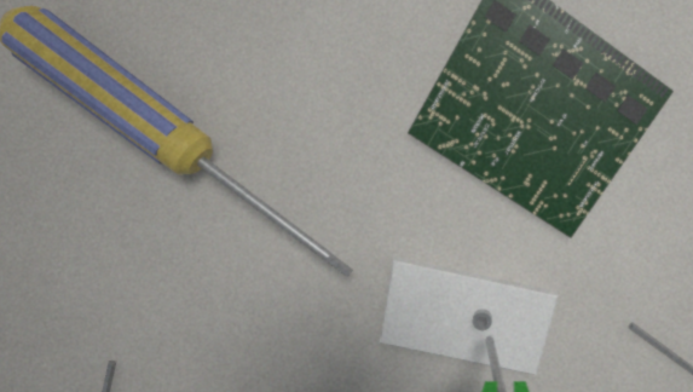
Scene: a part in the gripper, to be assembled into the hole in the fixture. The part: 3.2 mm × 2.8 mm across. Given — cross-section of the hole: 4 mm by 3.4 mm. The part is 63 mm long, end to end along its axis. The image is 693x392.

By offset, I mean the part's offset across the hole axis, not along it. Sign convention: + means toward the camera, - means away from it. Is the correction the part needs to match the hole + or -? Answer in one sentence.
The correction is +.
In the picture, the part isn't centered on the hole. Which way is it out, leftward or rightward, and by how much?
Rightward, 3.4 mm
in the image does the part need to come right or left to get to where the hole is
left
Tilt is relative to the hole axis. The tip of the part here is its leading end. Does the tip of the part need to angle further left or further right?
Further right
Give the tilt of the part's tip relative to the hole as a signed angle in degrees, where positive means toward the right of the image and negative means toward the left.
-7°
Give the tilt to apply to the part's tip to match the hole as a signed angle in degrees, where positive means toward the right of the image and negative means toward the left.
+7°
